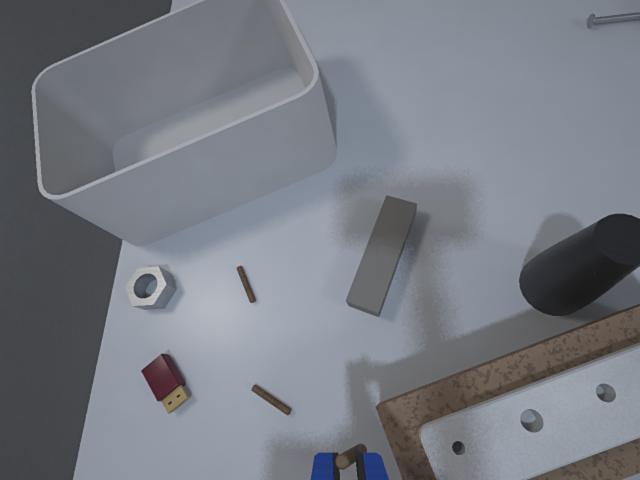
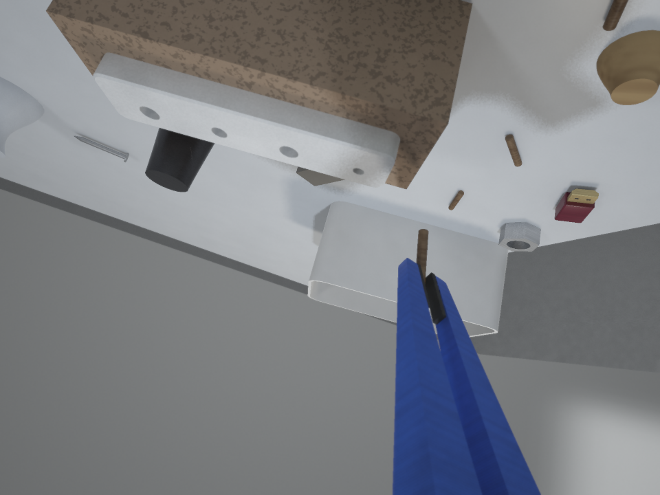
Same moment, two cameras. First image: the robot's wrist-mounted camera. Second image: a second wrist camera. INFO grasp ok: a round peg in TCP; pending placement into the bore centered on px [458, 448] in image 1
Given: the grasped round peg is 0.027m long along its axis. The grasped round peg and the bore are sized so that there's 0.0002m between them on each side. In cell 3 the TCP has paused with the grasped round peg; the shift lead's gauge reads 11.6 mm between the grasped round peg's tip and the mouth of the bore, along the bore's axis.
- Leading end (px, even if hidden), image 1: (361, 449)
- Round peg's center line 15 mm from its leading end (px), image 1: (351, 456)
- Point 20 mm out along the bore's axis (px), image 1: (468, 456)
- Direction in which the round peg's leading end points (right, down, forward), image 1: [0.32, 0.35, 0.88]
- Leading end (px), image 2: (423, 230)
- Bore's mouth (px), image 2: (358, 171)
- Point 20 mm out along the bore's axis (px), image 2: (346, 216)
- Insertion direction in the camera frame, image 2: [0.26, -0.92, 0.29]
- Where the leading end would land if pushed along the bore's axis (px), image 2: (428, 205)
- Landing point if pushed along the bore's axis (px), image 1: (363, 445)
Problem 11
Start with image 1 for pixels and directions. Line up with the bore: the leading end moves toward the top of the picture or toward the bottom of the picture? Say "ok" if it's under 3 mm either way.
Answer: ok
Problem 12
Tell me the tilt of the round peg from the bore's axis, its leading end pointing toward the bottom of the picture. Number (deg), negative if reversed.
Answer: 0
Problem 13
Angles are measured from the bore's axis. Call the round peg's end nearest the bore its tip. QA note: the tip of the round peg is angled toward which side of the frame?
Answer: Right
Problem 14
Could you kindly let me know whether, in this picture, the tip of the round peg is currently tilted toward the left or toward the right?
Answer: The tip is tilted toward the right.
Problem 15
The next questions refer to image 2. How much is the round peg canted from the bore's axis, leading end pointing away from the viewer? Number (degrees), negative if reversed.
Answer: -4
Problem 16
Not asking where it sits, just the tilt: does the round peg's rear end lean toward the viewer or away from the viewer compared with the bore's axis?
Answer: Away
